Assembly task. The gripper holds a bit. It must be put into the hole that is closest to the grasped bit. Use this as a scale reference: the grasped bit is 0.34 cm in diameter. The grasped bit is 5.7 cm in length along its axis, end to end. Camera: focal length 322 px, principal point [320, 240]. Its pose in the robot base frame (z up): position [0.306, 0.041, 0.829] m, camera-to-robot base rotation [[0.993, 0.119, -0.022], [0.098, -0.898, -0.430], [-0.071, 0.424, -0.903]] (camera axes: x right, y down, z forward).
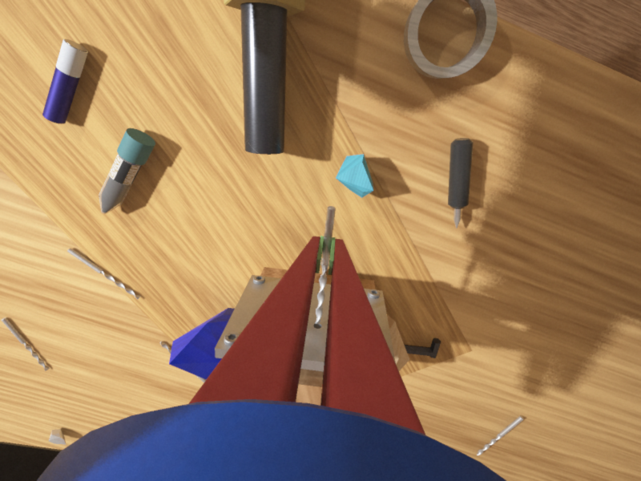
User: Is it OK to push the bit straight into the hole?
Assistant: Yes. It's lined up and straight, so push it straight in.
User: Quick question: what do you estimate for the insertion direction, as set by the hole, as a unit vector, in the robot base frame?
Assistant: [0.00, -1.00, 0.00]
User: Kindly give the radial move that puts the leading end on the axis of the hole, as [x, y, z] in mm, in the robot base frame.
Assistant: [0.1, 0.0, -0.1]
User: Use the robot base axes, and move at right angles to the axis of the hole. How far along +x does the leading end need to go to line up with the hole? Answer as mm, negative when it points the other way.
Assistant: 0
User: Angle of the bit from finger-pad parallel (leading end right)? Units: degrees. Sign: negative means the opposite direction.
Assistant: 0
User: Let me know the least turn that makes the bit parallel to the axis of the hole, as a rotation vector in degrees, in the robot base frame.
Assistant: [0, 0, 0]
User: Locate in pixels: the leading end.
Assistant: [317, 322]
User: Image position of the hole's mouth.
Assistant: [317, 325]
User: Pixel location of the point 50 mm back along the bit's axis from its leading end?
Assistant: [329, 223]
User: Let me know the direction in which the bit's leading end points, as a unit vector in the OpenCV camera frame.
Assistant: [-0.10, 0.90, 0.43]
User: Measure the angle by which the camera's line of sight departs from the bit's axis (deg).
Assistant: 50°
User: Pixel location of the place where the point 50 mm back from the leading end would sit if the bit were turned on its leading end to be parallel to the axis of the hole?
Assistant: [329, 223]
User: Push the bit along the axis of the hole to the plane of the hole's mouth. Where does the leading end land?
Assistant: [317, 326]
